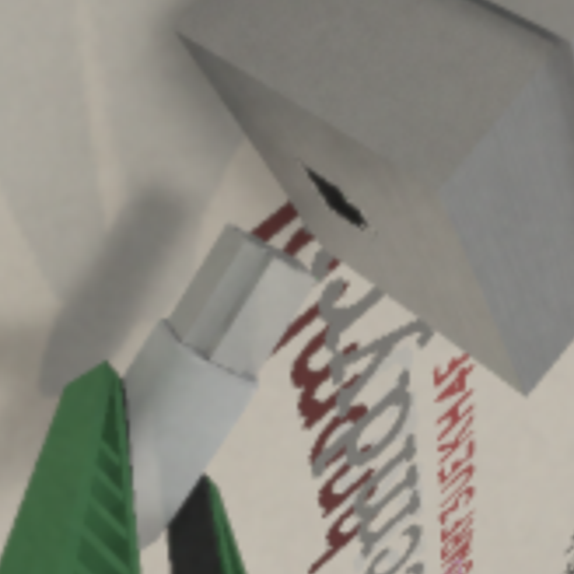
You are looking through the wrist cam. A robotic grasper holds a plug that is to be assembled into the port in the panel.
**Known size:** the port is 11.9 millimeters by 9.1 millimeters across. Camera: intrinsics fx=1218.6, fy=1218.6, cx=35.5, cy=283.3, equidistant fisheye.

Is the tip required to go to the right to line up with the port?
yes
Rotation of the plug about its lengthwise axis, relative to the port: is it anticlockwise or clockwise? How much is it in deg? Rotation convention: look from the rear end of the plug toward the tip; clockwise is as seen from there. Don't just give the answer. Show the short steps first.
Across its tip, its midline runs from (237,230) to (308,268)
Matched to the port, that would run from (248,239) to (297,259)
So it's rolled about 27° anticlockwise
=> anticlockwise, 27 degrees
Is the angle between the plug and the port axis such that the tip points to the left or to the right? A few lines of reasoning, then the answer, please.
Tip at (273,249)
30 mm back along its center line: (149,445)
If it were straight, that would be at (111,430)
The difference has a component of 39.2 px to the right
At about 7.89 px/mm, that's 39.2 / 7.89 = 5.0 mm
Its rear end leans asin(5.0 / 30) = 10° that way, so its tip points to the left
=> left
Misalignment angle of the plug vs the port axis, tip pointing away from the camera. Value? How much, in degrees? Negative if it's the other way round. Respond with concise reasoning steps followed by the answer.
If it were straight, the plug would be seen about 82° from end-on
It's seen about 97° from end-on
Its rear end leans 97 - 82 = 15° further from the camera, so its tip points nearer to the camera
=> -15
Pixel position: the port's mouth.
(333,198)
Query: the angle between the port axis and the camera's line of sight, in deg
78 degrees
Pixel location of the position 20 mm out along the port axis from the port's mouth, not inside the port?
(230,315)
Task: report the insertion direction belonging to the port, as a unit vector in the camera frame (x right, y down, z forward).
[0.67, -0.74, -0.01]
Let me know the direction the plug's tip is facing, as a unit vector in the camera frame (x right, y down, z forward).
[0.49, -0.84, -0.24]
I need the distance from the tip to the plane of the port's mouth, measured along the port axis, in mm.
10.5 mm
